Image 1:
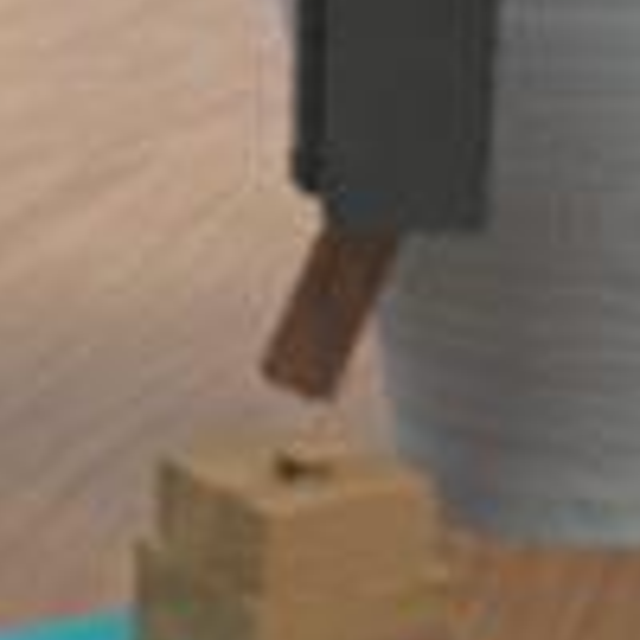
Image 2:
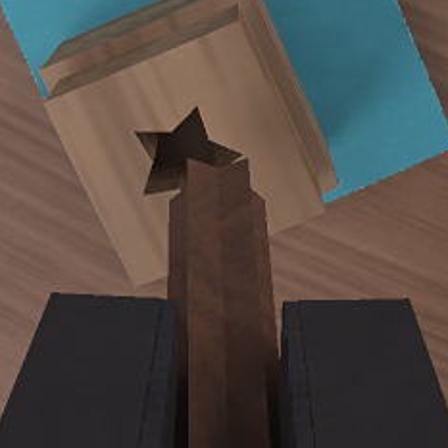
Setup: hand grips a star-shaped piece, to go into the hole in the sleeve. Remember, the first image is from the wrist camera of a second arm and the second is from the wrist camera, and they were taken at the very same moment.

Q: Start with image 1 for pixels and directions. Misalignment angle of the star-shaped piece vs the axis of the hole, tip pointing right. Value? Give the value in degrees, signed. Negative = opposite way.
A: -21
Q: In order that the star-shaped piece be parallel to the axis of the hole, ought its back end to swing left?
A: Yes
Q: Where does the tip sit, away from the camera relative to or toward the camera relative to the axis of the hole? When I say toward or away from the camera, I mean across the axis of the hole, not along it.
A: Away
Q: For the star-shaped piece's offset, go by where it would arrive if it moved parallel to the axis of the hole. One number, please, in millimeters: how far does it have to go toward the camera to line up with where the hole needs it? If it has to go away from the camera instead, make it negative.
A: +3.7 mm
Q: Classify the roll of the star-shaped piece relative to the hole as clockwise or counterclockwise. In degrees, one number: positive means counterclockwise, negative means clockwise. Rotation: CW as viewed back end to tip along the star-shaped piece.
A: -25
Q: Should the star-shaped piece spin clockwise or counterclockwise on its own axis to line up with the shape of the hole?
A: Counterclockwise
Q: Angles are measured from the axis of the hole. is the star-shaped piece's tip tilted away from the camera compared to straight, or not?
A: no
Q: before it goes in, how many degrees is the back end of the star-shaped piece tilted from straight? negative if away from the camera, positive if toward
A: -7°
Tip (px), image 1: x=292, y=389
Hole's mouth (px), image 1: x=295, y=469
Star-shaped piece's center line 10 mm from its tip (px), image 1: x=324, y=316
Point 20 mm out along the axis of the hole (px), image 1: x=301, y=314
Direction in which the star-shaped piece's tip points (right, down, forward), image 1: [-0.36, 0.92, 0.16]
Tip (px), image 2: x=217, y=188
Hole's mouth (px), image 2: x=185, y=160
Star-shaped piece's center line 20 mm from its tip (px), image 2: x=222, y=332
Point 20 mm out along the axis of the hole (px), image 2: x=174, y=225
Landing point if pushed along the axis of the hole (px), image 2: x=218, y=161
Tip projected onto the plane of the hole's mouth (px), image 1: x=289, y=459
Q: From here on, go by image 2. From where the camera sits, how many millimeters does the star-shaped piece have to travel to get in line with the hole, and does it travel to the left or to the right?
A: 3.8 mm, to the left
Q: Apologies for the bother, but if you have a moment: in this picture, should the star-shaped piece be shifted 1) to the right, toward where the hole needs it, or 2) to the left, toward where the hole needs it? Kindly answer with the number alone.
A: 2
